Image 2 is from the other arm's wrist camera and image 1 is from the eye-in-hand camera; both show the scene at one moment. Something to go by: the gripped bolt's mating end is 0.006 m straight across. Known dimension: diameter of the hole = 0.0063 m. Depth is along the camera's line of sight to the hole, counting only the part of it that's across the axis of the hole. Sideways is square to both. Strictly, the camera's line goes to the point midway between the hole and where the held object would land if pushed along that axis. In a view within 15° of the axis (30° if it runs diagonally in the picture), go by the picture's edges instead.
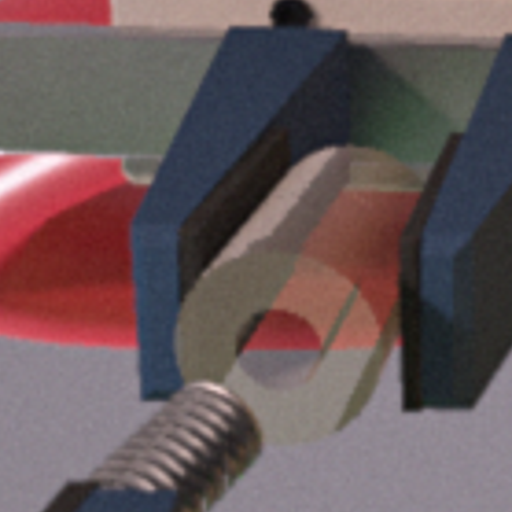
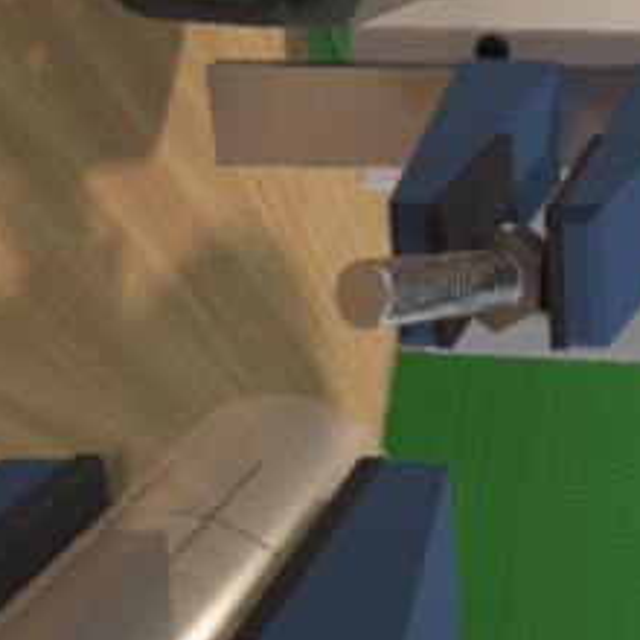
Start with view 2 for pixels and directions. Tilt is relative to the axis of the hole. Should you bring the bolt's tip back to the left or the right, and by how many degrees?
The right, 25°
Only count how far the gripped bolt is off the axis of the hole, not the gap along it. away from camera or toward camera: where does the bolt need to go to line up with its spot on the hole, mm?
away from camera, 2.4 mm
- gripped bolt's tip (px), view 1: (221, 422)
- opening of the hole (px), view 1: (278, 349)
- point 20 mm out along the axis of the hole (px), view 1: (195, 484)
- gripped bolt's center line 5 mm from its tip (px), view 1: (165, 478)
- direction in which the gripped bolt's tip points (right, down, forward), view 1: [0.38, -0.44, 0.81]
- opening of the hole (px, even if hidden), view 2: (288, 499)
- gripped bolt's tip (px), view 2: (361, 295)
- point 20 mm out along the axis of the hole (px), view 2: (386, 377)
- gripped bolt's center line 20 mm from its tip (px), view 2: (501, 279)
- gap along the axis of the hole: 23.4 mm
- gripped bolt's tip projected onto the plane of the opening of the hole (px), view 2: (237, 417)
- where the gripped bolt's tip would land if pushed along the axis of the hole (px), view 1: (315, 275)
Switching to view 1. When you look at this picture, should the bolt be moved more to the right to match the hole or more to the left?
left
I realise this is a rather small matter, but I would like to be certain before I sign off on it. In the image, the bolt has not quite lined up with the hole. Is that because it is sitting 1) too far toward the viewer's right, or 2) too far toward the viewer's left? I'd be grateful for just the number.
1
